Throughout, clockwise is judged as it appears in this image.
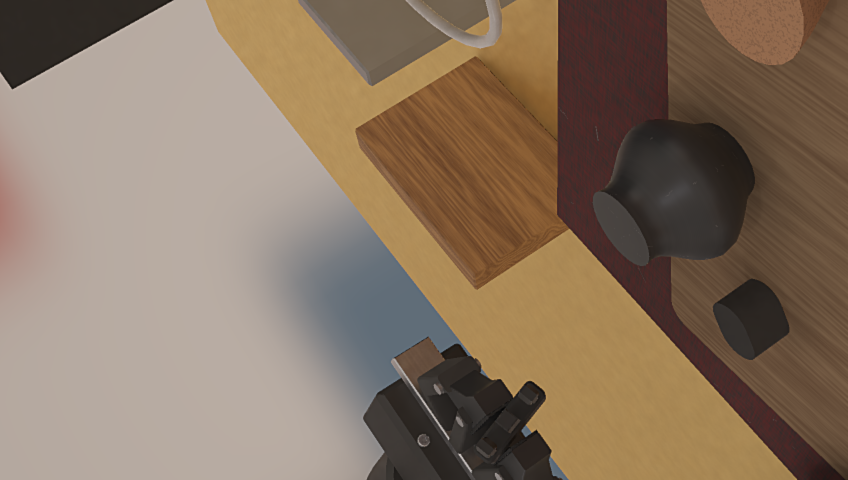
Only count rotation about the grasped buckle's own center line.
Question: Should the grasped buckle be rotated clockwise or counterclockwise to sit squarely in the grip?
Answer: clockwise
